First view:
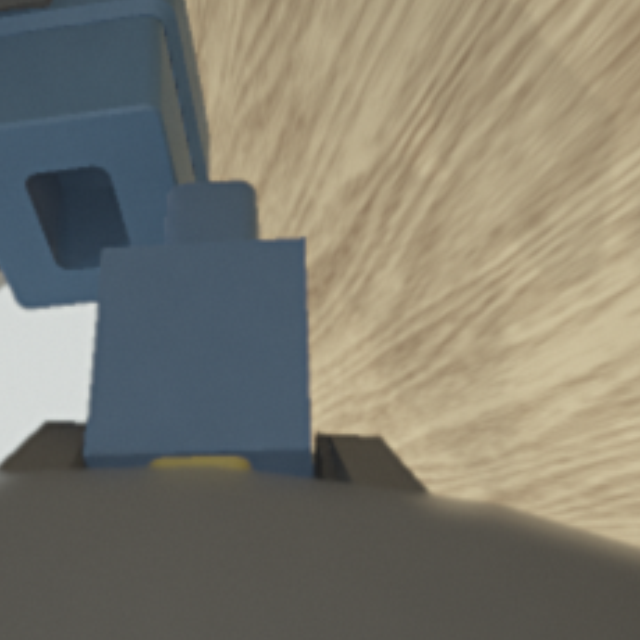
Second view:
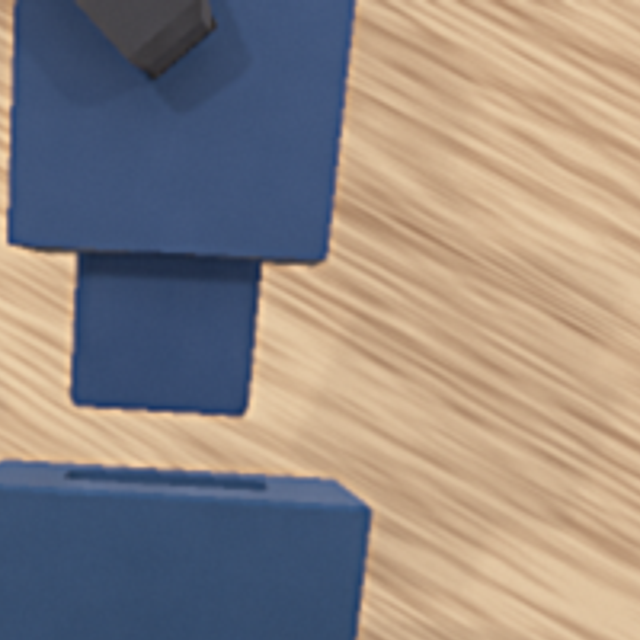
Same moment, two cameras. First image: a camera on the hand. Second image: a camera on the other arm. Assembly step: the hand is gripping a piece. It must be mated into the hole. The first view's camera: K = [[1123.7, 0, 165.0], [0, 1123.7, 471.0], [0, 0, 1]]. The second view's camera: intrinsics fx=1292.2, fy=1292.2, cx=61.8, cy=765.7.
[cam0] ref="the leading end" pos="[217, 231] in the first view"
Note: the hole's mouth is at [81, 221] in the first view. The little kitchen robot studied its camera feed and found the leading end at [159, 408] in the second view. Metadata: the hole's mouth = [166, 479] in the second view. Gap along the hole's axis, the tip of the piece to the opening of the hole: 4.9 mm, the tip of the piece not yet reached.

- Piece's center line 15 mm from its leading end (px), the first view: [214, 345]
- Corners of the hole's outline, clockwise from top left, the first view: [20, 175], [107, 163], [136, 263], [58, 272]
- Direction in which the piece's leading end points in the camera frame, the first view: [0.04, -0.87, 0.49]
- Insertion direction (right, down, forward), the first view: [0.00, -0.87, 0.50]
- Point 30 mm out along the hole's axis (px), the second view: [197, 57]
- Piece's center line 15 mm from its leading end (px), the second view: [172, 228]
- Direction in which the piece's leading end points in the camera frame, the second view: [-0.05, 0.94, 0.34]
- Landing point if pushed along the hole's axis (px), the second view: [155, 464]
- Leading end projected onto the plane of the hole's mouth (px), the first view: [216, 197]

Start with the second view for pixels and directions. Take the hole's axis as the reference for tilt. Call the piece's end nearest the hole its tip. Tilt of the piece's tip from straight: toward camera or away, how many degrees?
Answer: Away, 2.2°

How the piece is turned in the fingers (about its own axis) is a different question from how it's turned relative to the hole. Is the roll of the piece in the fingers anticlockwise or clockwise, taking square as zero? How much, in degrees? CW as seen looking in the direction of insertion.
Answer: 6.9 degrees anticlockwise

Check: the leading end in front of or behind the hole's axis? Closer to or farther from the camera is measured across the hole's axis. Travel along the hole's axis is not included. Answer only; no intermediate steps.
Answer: Behind

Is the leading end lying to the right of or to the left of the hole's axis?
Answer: Left

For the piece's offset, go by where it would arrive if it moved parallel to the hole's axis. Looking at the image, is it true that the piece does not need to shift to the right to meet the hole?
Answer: No

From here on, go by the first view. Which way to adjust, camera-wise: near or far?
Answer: Far.

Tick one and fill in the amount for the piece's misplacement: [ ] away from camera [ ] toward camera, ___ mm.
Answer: Toward camera, 4.0 mm
